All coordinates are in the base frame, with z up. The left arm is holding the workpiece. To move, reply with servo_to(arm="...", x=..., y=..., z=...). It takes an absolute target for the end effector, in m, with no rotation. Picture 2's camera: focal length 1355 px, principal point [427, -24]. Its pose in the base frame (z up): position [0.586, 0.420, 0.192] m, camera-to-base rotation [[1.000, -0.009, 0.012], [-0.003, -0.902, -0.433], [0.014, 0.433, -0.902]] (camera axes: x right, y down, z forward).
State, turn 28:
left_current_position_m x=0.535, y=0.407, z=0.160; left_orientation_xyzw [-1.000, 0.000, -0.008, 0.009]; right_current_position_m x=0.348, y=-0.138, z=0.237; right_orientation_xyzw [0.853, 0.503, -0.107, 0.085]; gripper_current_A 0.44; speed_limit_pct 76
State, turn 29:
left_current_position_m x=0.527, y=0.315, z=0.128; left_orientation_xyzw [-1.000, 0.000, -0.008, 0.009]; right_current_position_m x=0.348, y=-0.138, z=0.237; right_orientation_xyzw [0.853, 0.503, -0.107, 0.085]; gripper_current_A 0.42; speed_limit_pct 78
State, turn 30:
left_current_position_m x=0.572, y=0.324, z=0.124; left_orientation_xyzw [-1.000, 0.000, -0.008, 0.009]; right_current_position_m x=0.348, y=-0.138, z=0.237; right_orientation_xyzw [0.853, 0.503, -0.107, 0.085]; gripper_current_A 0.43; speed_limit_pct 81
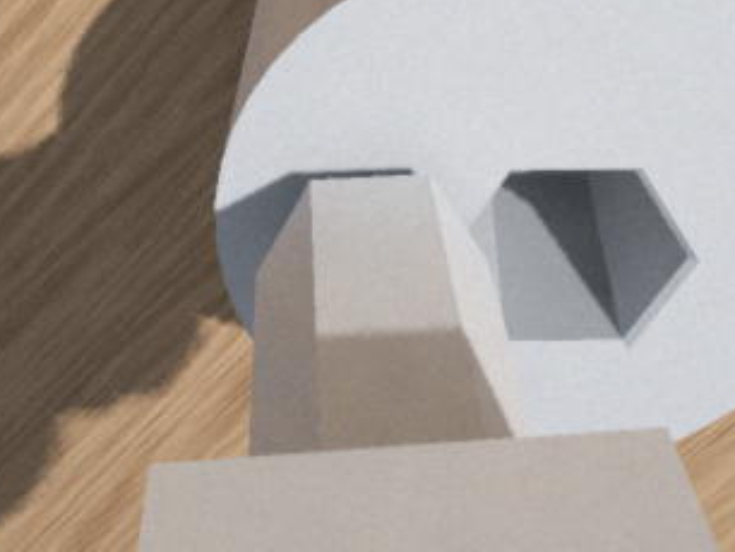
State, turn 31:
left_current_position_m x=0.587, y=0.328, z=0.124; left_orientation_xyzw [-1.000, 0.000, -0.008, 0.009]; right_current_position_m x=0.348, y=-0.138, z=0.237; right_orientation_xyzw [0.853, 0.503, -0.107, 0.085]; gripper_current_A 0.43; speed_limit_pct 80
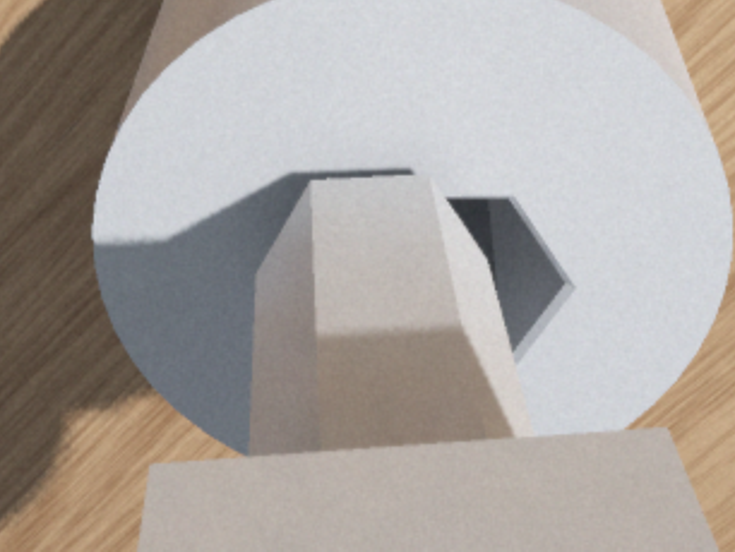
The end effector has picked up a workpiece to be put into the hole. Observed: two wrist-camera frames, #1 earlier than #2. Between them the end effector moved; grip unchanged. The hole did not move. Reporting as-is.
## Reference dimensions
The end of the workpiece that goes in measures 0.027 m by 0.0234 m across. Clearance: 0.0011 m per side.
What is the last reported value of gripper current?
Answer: 0.43 A

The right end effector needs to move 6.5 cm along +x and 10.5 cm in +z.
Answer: servo_to(arm="right", x=0.413, y=-0.138, z=0.342)

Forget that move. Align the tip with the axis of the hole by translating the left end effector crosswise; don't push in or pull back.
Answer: servo_to(arm="left", x=0.596, y=0.320, z=0.124)
